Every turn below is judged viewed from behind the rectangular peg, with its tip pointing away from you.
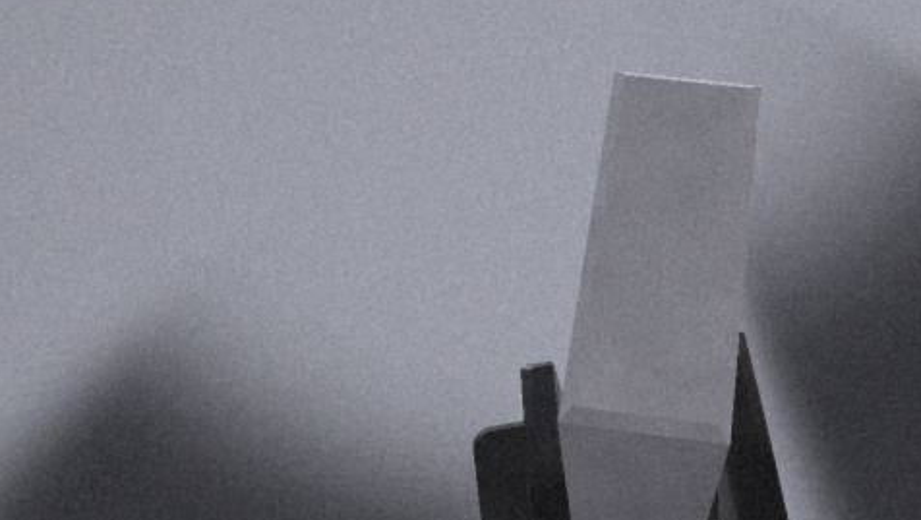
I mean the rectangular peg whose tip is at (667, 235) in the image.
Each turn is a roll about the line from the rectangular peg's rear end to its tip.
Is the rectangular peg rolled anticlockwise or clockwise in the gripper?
Anticlockwise

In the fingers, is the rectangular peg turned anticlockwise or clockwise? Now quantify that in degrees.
15° anticlockwise
